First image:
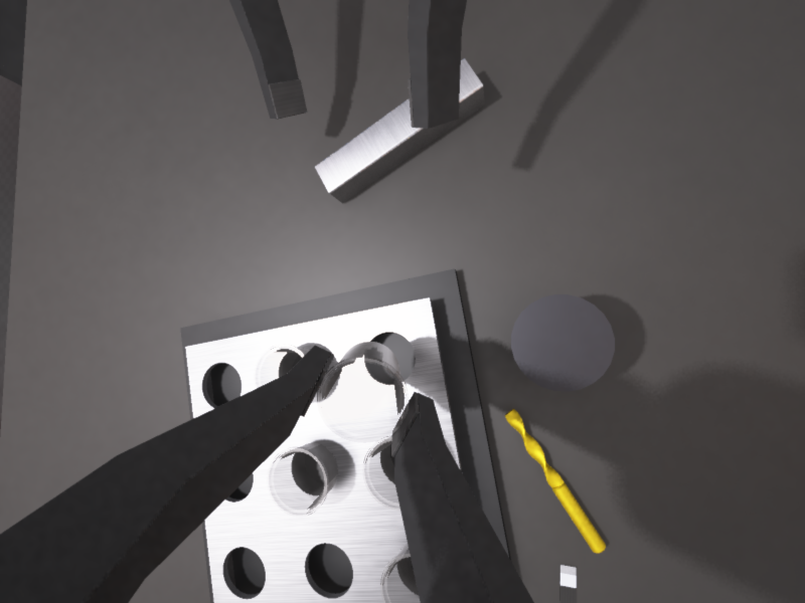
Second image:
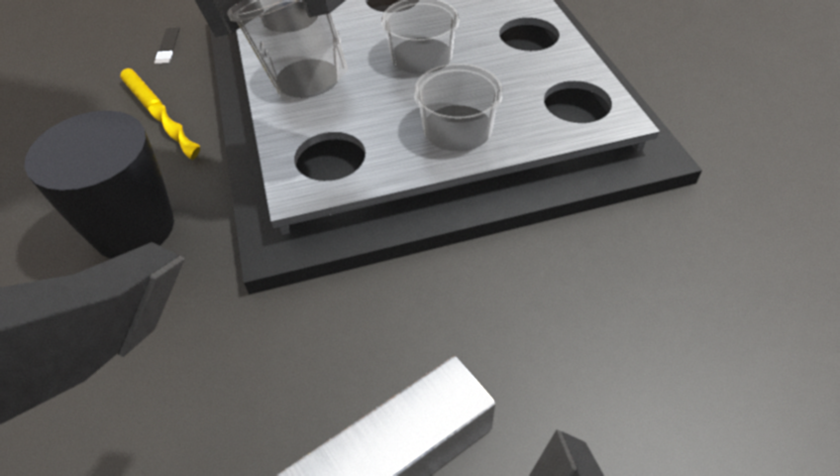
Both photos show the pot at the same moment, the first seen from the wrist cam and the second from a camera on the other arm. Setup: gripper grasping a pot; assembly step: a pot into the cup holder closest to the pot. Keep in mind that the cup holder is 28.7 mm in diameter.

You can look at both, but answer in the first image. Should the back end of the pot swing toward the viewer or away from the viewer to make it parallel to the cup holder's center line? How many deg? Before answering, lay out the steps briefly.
Leading end at [369, 369]
30 mm back along its center line: [363, 399]
If it were straight, that would be at [342, 377]
The difference has a component of 12.3 px toward the viewer
At about 2.48 px/mm, that's 12.3 / 2.48 = 5.0 mm
Its back end leans asin(5.0 / 30) = 10° that way, so its leading end points away from the viewer
Answer: 10 degrees away
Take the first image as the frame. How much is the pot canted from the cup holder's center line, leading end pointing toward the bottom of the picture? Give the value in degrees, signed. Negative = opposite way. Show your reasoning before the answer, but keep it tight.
Leading end at [369, 369]
30 mm back along its center line: [363, 399]
If it were straight, that would be at [342, 377]
The difference has a component of 27.0 px toward the bottom of the picture
At about 2.7 px/mm, that's 27.0 / 2.7 = 10.0 mm
Its back end leans asin(10.0 / 30) = 19° that way, so its leading end points toward the top of the picture
Answer: -19
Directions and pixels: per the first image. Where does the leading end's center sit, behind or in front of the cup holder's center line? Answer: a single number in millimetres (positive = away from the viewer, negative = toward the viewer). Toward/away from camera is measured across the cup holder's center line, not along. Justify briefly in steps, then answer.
The first image: leading end at [369, 369], cup holder at [389, 358]
The second image: leading end at [313, 80], cup holder at [329, 155]
Let g be the gap along the axis, d the offset away from the first image's camera, and s the offset downward in the first image
s ≈ 2.8 mm
In the first image it looks 9.7 mm out along the axis: 0.3 g + 0.95 d - 0.02 s = 9.7
In the second image it looks 27.1 mm out along the axis: 0.74 g + 0.1 d + 0.66 s = 27.1
Solving: g = 34.2 mm, d = -0.5 mm
Answer: -0.5
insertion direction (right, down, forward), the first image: [0.26, 0.06, 0.96]
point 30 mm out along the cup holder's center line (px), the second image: [317, 94]
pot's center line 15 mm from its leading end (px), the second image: [295, 41]
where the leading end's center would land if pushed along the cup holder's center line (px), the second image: [327, 151]
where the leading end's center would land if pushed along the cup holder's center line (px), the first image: [391, 363]
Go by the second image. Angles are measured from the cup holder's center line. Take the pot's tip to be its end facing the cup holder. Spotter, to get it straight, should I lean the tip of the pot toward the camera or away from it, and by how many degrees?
Away from the camera, 18°
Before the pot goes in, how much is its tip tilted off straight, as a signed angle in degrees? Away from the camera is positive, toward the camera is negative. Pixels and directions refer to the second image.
-18°
